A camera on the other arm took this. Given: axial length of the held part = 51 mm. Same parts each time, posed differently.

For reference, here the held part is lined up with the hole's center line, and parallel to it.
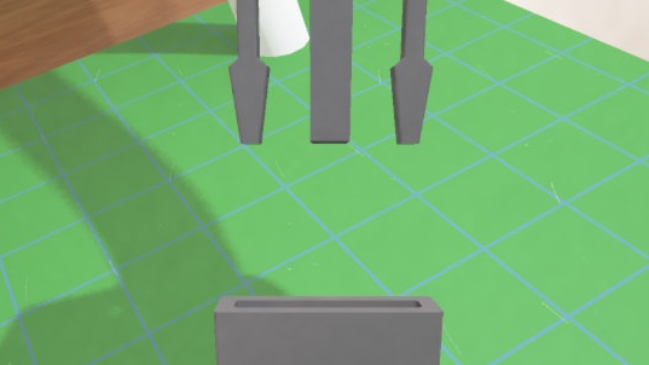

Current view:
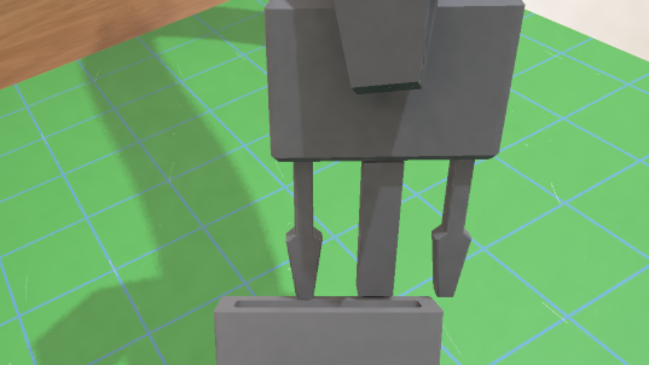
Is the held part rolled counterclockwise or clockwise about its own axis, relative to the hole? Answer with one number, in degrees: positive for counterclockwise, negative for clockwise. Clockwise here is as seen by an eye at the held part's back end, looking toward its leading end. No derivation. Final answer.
0

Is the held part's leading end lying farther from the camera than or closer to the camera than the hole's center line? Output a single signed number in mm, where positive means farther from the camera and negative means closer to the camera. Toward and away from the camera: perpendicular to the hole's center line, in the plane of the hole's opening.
6

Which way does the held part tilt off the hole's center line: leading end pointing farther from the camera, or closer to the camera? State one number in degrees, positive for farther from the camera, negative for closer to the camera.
17
